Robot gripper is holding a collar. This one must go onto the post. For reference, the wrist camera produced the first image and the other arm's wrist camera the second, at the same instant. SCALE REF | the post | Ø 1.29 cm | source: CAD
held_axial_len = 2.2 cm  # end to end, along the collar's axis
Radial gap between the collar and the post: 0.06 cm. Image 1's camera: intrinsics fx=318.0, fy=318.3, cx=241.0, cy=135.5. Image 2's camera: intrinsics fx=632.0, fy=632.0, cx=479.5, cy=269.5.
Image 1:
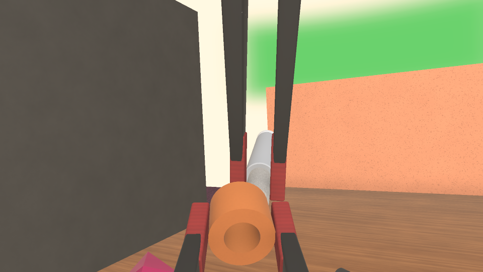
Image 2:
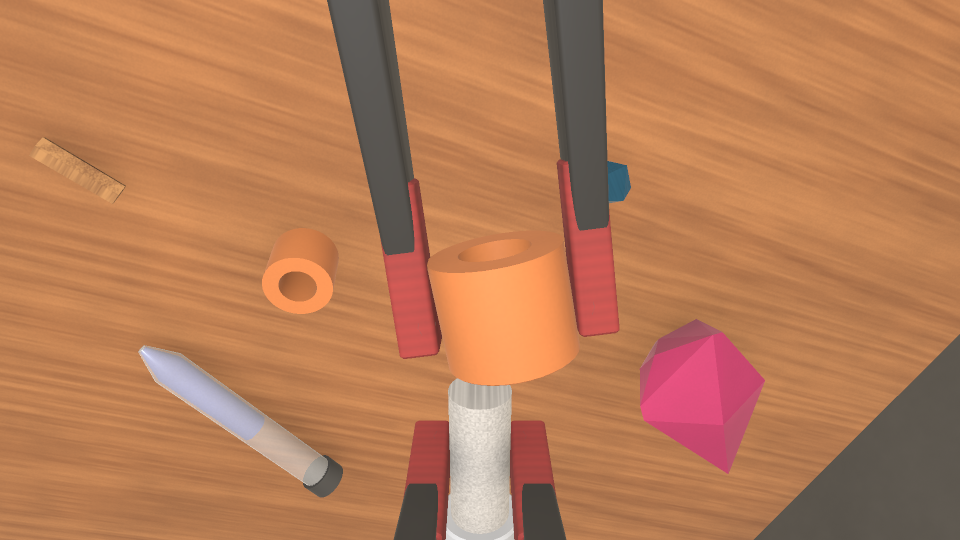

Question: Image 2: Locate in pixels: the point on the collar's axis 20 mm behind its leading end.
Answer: (495, 257)
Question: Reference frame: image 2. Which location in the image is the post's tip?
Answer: (479, 390)
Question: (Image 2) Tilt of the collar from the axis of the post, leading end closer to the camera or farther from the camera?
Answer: closer
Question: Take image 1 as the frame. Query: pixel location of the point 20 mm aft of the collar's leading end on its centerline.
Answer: (241, 235)
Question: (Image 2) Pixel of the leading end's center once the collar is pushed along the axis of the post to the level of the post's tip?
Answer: (513, 391)
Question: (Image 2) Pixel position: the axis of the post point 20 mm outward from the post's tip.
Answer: (479, 301)
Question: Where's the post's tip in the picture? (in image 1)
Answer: (255, 201)
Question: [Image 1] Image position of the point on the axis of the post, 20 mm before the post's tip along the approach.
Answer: (251, 220)
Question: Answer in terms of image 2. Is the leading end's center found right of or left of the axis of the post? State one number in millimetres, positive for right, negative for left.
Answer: 7
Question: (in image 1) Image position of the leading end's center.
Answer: (238, 207)
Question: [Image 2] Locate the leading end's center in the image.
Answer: (514, 354)
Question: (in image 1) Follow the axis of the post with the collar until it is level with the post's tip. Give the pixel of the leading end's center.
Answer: (241, 199)
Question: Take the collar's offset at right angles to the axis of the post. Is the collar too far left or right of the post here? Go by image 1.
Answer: left
